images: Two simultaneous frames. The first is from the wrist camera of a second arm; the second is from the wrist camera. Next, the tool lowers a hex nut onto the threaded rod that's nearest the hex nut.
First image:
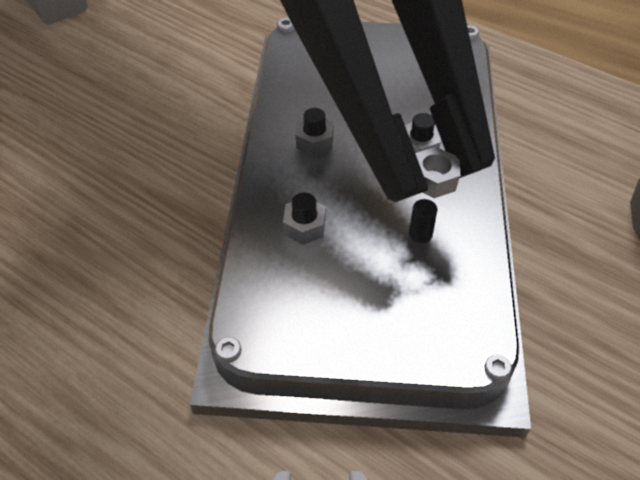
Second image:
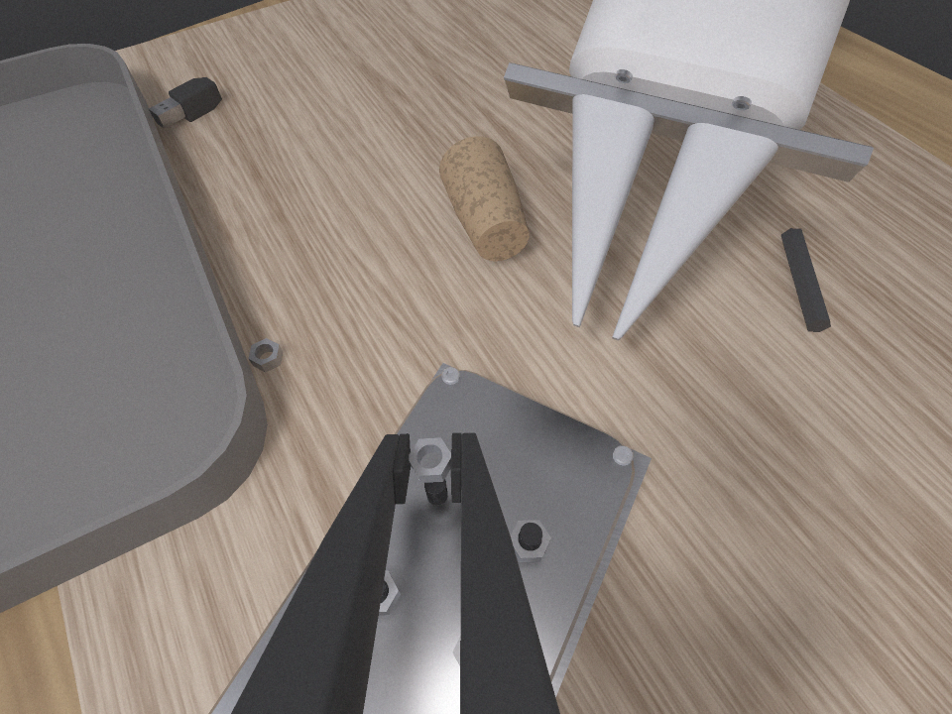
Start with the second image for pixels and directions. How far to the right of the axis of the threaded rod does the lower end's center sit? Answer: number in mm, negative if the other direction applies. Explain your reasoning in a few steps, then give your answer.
Lower end at [432, 464], threaded rod at [435, 483]
Gap along the axis ≈ 10.2 mm
Pushed straight on, it lands at [435, 478]
Its miss has a component of 1.1 px to the right
Scale that way ≈ 3.79 px/mm
Offset = 1.1 / 3.79 = 0.3 mm
Final answer: +0.3

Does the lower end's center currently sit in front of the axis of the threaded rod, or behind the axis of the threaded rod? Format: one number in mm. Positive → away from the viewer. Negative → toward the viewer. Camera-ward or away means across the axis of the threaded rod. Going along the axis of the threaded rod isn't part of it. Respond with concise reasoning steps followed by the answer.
The second image: lower end at [432, 464], threaded rod at [435, 483]
The first image: lower end at [433, 181], threaded rod at [425, 207]
Let g be the gap along the axis, d the offset away from the second image's camera, and s the offset to the right in the second image
s ≈ 0.3 mm
In the second image it looks 4.7 mm out along the axis: 0.35 g + 0.94 d = 4.7
In the first image it looks 5.9 mm out along the axis: 0.66 g - 0.49 d - 0.57 s = 5.9
Solving: g = 10.1 mm, d = 1.2 mm
Final answer: +1.2
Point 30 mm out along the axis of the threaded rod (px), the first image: [441, 108]
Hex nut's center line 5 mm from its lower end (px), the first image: [437, 164]
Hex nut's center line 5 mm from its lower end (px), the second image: [429, 456]
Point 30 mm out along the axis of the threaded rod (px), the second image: [425, 435]
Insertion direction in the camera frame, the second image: [0.01, 0.53, 0.85]
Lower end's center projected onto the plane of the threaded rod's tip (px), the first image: [427, 211]
